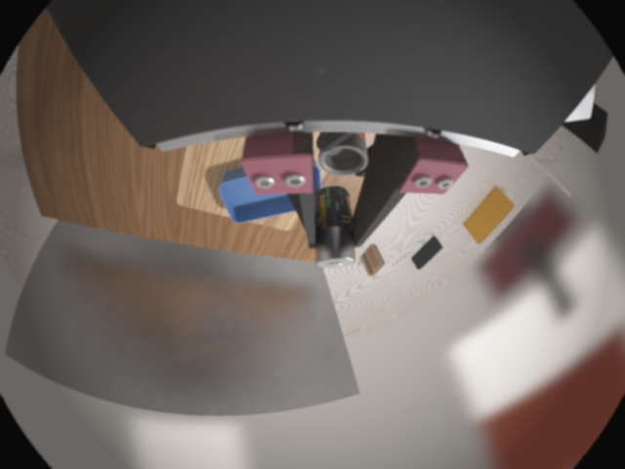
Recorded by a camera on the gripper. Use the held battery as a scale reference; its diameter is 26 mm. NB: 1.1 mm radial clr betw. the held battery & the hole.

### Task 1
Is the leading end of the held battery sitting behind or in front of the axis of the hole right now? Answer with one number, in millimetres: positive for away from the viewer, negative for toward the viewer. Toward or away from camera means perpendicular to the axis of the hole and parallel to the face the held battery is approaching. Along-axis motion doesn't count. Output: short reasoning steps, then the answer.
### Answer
Tip at [331, 194], hole at [343, 162]
Gap along the axis ≈ 24.9 mm
Pushed straight in, it lands at [331, 167]
Its miss has a component of 4.8 px away from the viewer
Scale that way ≈ 0.78 px/mm
Offset = 4.8 / 0.78 = 6.2 mm
=> 6.2
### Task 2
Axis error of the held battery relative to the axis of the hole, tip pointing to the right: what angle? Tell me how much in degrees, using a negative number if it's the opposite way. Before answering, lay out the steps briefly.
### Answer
Tip at [331, 194]
50 mm back along its center line: [335, 263]
If it were straight, that would be at [329, 264]
The difference has a component of 6.2 px to the right
At about 1.57 px/mm, that's 6.2 / 1.57 = 3.9 mm
Its tail end leans asin(3.9 / 50) = 4° that way, so its tip points to the left
=> -4
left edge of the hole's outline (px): [324, 162]
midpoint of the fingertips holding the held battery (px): [333, 237]
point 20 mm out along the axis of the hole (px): [343, 184]
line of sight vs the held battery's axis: 59°
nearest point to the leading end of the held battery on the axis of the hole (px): [343, 190]
